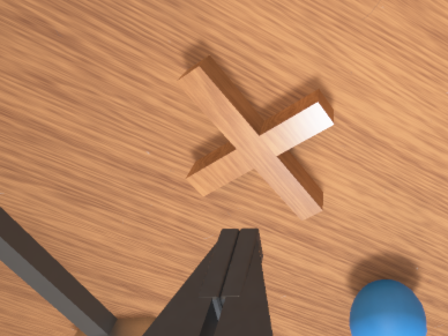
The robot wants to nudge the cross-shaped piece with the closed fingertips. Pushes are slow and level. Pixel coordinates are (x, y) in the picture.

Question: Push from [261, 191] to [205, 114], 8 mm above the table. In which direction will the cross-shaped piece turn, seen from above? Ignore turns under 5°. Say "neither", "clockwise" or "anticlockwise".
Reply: clockwise

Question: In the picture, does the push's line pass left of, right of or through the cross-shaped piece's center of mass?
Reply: Left of it

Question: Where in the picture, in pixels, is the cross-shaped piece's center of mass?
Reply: [259, 144]

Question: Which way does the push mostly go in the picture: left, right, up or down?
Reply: up
